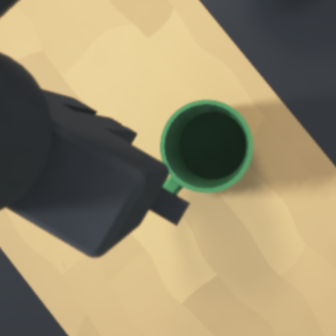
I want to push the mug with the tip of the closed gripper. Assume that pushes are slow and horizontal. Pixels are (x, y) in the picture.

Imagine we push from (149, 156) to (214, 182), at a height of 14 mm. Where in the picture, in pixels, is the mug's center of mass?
(205, 151)

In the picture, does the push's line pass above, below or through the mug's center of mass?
Below it

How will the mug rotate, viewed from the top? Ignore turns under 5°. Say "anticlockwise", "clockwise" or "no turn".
anticlockwise
